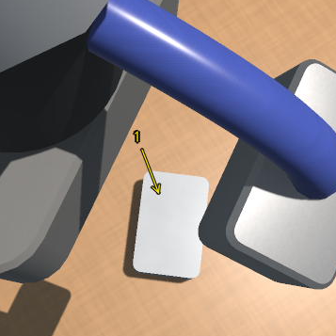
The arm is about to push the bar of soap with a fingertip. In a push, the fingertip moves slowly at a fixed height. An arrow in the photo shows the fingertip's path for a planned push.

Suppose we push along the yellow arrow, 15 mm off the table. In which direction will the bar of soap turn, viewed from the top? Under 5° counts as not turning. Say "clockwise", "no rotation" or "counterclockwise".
no rotation
